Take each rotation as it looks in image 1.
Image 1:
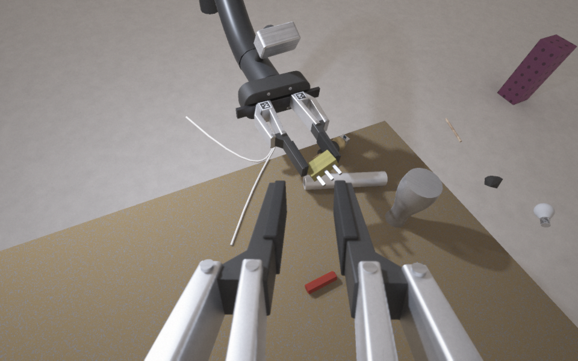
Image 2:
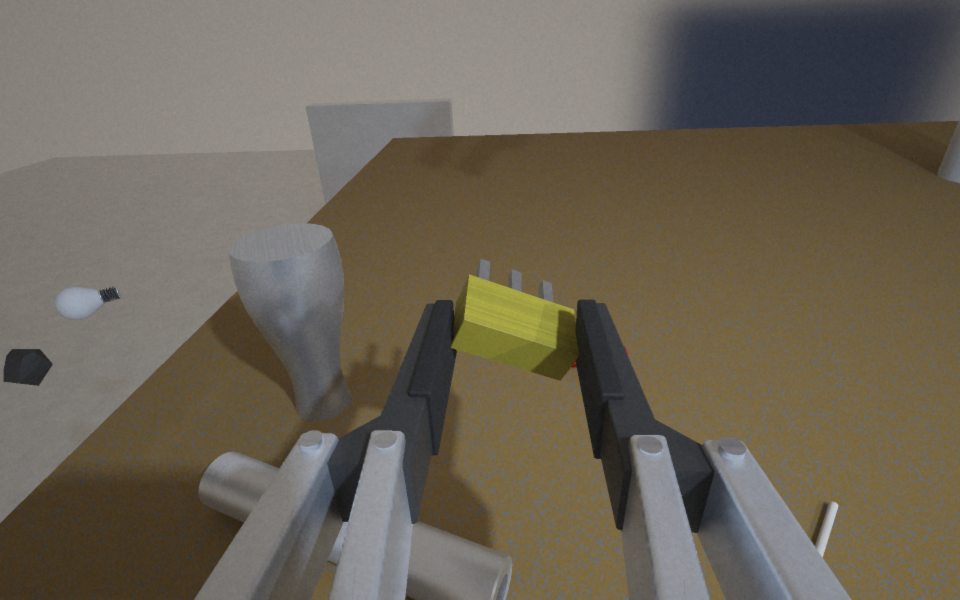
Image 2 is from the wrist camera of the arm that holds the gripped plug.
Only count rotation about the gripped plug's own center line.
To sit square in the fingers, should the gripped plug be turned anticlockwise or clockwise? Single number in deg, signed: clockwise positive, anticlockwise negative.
24
